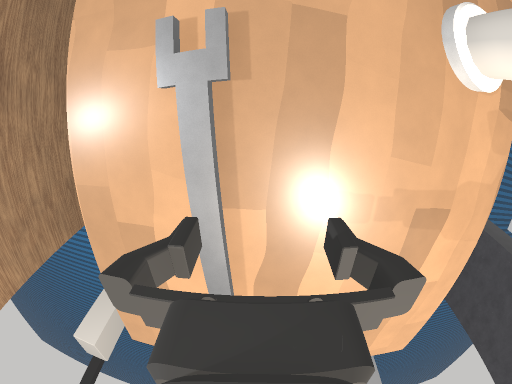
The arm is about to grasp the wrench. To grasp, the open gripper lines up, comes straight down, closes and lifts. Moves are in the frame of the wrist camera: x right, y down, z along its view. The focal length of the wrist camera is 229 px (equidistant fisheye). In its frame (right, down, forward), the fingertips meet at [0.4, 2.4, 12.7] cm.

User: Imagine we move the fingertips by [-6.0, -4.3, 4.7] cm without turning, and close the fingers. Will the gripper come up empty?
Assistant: No

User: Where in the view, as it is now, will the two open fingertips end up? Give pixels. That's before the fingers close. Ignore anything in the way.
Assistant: [145, 168] and [229, 166]
